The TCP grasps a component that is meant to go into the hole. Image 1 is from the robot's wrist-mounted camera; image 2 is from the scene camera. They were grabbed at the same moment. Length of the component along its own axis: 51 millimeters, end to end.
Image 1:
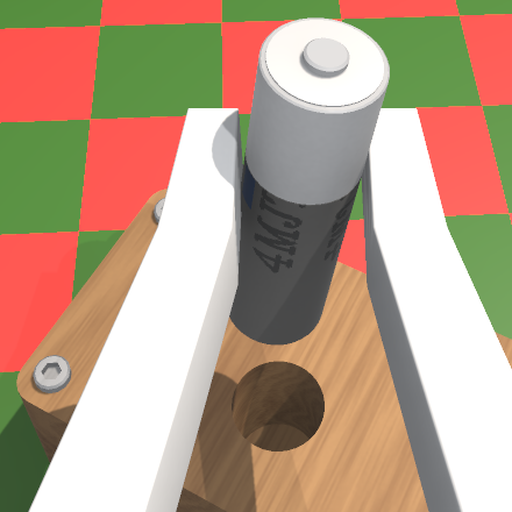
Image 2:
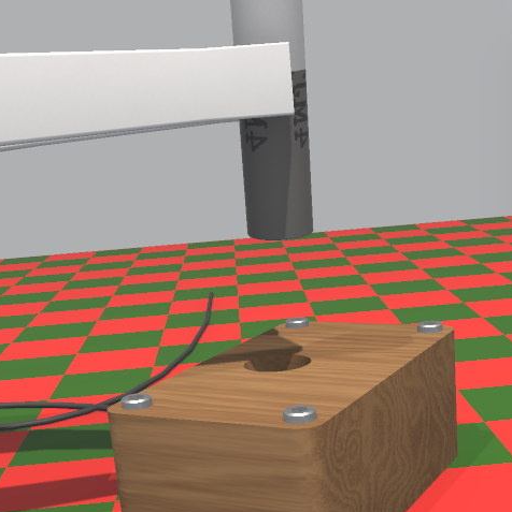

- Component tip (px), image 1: (274, 301)
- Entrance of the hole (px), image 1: (278, 404)
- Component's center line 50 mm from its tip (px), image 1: (325, 61)
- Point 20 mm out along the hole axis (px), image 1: (279, 348)
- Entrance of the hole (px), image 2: (277, 362)
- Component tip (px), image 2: (280, 233)
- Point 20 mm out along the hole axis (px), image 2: (270, 274)
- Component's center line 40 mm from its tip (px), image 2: (268, 37)
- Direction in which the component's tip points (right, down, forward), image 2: [0.05, 0.92, 0.40]
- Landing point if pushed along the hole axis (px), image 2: (290, 361)
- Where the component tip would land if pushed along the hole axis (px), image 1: (273, 387)

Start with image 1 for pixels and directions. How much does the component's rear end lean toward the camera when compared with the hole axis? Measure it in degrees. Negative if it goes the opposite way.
-1

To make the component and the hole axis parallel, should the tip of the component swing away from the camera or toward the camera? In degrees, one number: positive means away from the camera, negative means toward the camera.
1

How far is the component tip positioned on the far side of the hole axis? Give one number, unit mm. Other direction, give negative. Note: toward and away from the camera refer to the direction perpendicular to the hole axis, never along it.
3.0

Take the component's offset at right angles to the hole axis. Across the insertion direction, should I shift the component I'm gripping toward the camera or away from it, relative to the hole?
I should shift it toward the camera.

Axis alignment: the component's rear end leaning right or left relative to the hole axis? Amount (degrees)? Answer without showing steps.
Right, 6°

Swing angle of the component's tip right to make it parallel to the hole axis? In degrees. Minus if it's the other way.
6
